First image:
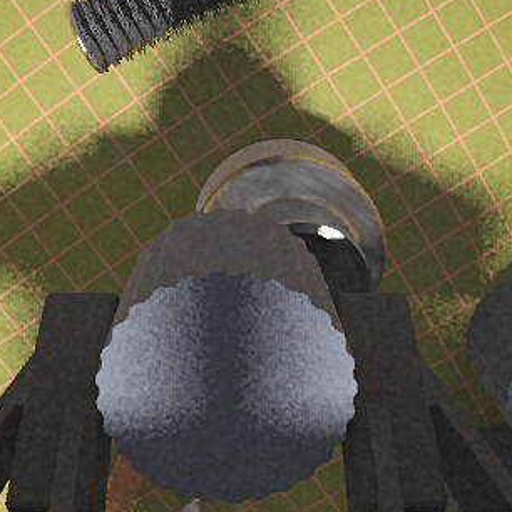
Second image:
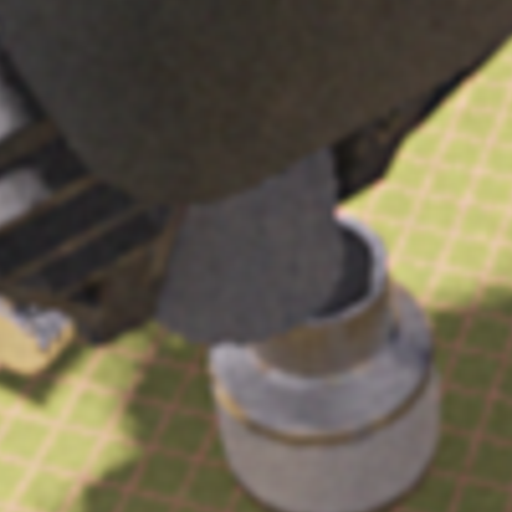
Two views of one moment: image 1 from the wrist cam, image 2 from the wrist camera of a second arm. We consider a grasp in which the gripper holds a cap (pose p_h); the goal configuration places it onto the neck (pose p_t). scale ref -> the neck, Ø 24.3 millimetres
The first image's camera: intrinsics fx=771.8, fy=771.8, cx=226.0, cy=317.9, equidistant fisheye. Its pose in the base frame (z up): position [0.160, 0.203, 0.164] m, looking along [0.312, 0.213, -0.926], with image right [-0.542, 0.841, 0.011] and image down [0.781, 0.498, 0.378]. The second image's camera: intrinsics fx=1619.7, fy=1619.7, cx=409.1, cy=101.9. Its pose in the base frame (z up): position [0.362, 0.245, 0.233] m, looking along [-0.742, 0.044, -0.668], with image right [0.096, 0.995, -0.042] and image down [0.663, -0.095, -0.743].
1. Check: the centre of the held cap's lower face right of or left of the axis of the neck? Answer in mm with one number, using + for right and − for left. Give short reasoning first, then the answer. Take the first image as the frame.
Leading end at (226, 305), neck at (300, 290)
Gap along the axis ≈ 7.7 mm
Pushed straight on, it lands at (226, 288)
Its miss has a component of 73.3 px left
Scale that way ≈ 6.11 px/mm
Offset = 73.3 / 6.11 = 12.0 mm
Answer: -12.0
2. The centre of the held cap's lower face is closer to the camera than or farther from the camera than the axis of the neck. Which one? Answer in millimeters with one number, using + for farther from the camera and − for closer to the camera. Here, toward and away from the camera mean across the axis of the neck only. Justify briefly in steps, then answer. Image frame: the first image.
The first image: leading end at (226, 305), neck at (300, 290)
The second image: leading end at (239, 266), neck at (312, 263)
Let g be the gap along the axis, d the offset away from the first image's camera, and s the offset to the right in the first image
s ≈ -12.0 mm
In the first image it looks -1.0 mm out along the axis: 0.36 g + 0.93 d + 0.12 s = -1.0
In the second image it looks 0.9 mm out along the axis: 0.68 g - 0.56 d + 0.47 s = 0.9
Solving: g = 7.6 mm, d = -2.5 mm
Answer: -2.5
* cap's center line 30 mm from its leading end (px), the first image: (226, 395)
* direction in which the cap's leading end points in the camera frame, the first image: [0.00, -0.37, 0.93]
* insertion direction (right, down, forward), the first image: [-0.01, -0.38, 0.93]
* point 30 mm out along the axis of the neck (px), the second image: (294, 122)
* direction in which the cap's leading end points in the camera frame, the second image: [0.05, 0.74, 0.67]
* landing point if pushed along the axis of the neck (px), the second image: (245, 300)
